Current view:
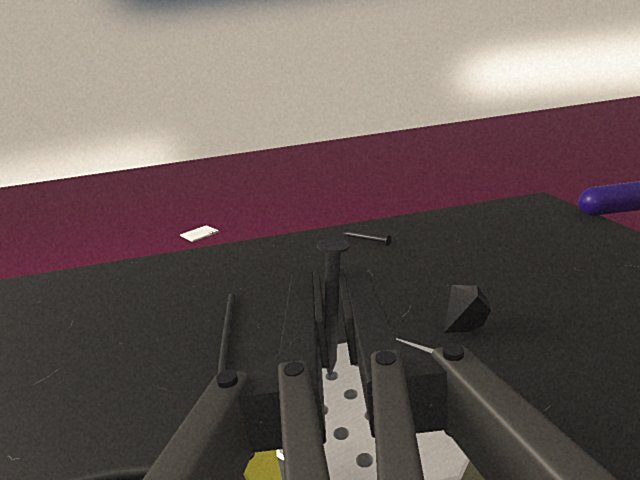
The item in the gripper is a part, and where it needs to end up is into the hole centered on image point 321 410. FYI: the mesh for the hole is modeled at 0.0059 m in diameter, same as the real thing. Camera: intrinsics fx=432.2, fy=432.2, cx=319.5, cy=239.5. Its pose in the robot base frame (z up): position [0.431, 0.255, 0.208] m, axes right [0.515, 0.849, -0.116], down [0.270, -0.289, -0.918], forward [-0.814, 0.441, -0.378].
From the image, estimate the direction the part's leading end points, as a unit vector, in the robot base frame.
[-0.05, -0.12, -0.99]
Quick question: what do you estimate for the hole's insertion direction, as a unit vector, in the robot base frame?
[0.00, 0.00, -1.00]
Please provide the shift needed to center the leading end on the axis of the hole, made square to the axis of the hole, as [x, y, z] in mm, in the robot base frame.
[-6.8, -2.2, 0.0]
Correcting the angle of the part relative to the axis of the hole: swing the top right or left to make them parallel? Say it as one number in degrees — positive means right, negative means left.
-7.5
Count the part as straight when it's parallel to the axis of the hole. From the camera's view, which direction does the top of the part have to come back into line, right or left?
Left
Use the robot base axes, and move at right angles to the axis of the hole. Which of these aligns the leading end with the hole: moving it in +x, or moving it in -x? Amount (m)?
-x, 0.007 m
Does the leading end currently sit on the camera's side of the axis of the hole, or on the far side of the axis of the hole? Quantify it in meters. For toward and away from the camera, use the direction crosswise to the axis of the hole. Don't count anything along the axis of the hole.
Camera's side, 0.005 m
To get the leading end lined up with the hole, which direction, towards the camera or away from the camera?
Away
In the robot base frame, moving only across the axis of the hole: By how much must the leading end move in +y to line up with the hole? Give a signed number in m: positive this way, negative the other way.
-0.002
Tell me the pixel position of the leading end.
[329, 376]
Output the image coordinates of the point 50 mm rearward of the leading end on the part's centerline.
[333, 249]
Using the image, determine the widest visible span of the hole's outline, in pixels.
15 px
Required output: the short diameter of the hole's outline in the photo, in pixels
11 px
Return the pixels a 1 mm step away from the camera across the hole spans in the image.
1.9
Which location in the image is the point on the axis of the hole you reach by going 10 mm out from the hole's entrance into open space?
[318, 390]
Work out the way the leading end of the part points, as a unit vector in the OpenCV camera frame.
[-0.01, 0.93, 0.36]
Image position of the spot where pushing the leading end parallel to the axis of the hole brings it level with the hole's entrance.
[335, 418]
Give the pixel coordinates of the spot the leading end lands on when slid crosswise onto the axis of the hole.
[315, 369]
